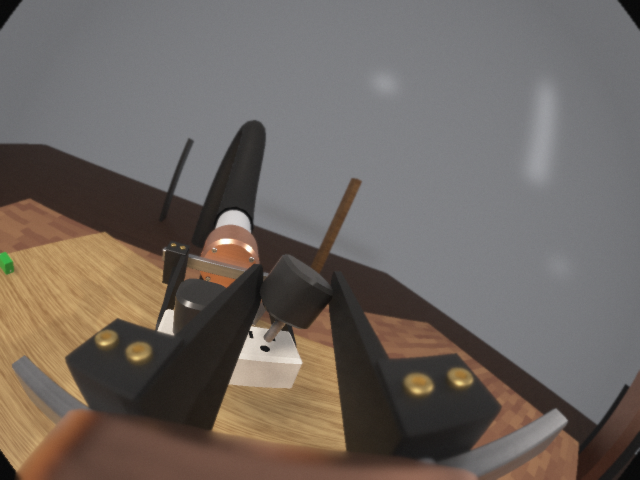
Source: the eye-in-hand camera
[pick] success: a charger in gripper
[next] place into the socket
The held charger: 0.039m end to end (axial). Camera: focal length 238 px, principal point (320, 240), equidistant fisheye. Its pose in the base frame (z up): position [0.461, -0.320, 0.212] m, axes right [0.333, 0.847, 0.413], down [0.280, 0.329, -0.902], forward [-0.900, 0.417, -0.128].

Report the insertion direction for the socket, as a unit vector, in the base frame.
[0.02, 0.08, -1.00]
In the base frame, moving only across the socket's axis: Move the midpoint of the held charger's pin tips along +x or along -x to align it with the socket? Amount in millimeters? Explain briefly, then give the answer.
Move right ≈ 0.7 mm, along [0.32, 0.94, 0.09]
Move to the far side ≈ 5.9 mm, along [-0.95, 0.32, 0.01]
x: 0.7 × 0.32 + 5.9 × -0.95 = -5.4 mm
=> 5.4 mm -x
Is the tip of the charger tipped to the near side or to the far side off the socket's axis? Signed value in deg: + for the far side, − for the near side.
-5
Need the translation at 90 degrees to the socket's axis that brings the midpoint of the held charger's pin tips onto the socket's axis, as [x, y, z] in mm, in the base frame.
[-5.4, 2.6, 0.1]
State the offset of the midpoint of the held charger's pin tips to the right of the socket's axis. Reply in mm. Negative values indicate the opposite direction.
-0.7
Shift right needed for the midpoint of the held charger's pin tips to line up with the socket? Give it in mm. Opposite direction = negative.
0.7
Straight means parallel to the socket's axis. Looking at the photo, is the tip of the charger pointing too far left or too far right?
It's pointing too far left.
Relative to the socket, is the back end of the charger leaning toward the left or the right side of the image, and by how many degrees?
Toward the right side, 17 degrees
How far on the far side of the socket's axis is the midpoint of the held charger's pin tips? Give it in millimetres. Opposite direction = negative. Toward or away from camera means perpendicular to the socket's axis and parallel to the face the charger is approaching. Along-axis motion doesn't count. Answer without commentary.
-5.9
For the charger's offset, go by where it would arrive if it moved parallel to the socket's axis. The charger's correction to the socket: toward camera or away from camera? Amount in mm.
Away from camera, 5.9 mm.
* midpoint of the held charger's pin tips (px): (264, 332)
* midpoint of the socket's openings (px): (263, 341)
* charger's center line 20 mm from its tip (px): (287, 302)
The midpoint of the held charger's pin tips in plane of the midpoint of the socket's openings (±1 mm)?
no
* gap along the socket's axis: 10.1 mm
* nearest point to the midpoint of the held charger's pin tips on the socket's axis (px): (267, 327)
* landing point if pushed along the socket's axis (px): (260, 347)
